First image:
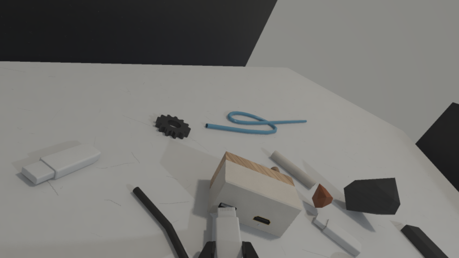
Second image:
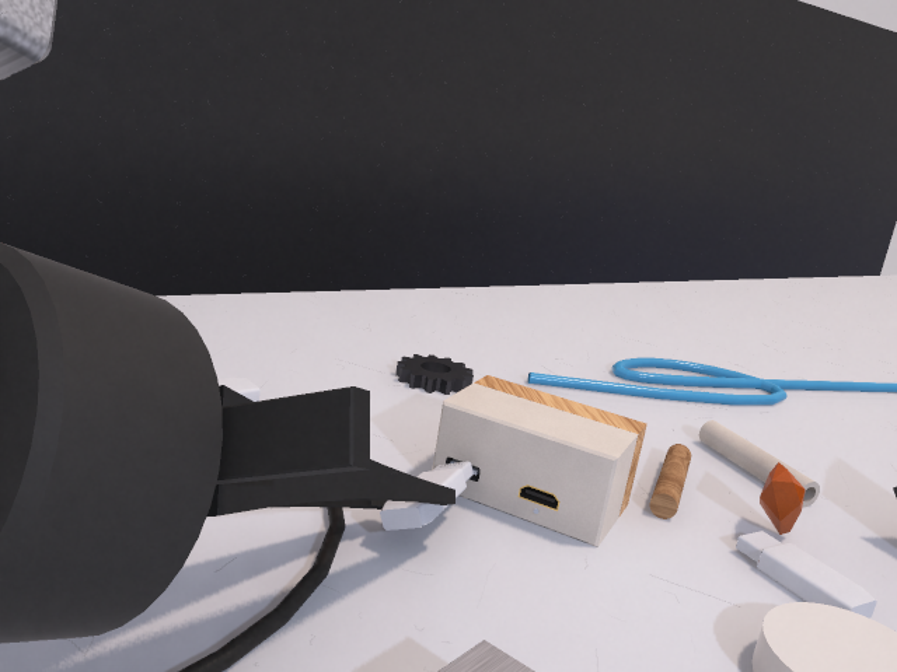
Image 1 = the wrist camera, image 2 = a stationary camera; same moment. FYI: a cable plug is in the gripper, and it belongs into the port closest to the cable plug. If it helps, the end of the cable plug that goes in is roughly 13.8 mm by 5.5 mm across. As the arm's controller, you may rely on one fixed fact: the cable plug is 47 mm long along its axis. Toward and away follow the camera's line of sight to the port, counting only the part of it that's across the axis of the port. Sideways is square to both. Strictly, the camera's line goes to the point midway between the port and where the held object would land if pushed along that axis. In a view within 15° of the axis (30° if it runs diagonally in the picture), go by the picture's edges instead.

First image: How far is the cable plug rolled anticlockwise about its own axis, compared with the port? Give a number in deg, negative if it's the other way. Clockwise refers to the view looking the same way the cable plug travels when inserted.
24.4
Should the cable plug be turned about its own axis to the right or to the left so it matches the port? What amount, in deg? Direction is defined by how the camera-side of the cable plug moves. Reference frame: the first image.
right, 24.4 deg
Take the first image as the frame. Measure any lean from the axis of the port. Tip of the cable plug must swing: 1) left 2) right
2
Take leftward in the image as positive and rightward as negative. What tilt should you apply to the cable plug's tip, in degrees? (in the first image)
-3.6°
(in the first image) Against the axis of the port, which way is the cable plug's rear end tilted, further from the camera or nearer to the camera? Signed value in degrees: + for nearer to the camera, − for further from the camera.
-0.6
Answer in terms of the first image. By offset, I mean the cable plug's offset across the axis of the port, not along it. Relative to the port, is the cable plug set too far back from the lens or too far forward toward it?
Too far forward toward the lens, 1.0 mm.
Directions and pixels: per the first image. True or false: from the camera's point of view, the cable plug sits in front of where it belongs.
True
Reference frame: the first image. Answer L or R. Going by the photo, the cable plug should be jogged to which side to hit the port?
R
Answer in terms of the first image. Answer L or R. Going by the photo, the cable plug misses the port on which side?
L
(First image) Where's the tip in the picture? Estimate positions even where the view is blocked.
(226, 209)
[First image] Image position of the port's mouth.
(227, 207)
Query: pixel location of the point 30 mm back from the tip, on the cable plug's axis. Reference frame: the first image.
(228, 243)
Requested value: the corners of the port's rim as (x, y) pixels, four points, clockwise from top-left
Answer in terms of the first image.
(220, 202), (237, 208), (234, 213), (217, 207)
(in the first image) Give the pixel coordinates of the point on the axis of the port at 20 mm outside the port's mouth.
(227, 227)
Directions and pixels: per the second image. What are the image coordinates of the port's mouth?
(462, 469)
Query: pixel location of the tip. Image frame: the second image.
(455, 470)
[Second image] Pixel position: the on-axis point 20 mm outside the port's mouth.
(438, 488)
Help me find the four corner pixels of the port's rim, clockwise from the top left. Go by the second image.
(446, 456), (480, 468), (478, 482), (444, 470)
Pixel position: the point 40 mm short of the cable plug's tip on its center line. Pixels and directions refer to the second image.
(409, 511)
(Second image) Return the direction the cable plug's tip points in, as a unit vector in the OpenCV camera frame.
[0.38, -0.19, 0.90]
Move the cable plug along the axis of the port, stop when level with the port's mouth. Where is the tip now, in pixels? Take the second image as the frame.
(459, 466)
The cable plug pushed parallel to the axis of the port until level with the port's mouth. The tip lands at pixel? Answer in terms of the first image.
(226, 206)
